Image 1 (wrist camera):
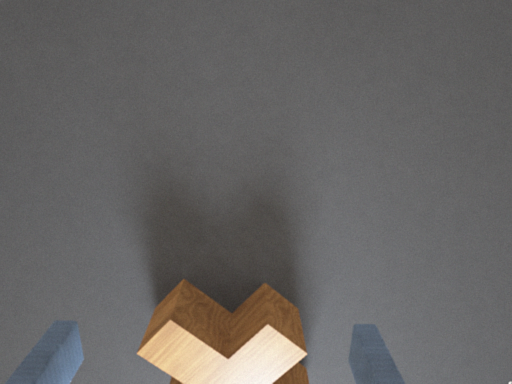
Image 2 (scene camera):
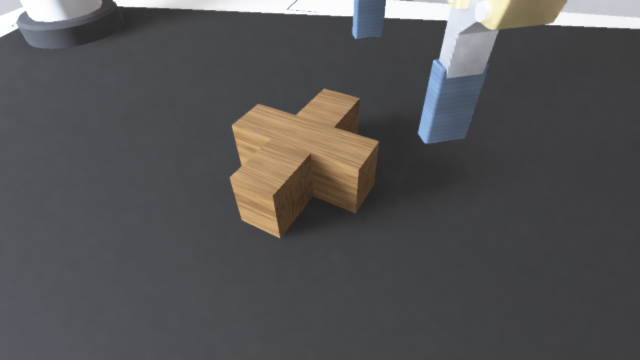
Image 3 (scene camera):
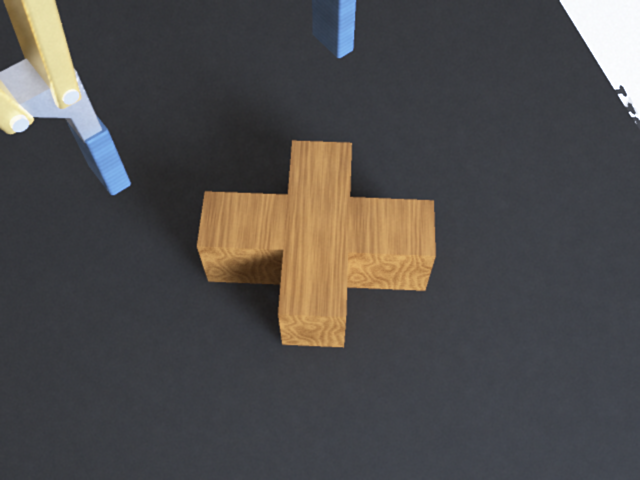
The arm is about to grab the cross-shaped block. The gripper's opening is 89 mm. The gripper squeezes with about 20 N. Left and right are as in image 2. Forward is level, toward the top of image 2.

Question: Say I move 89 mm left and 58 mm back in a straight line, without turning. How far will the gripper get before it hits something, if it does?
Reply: All the way
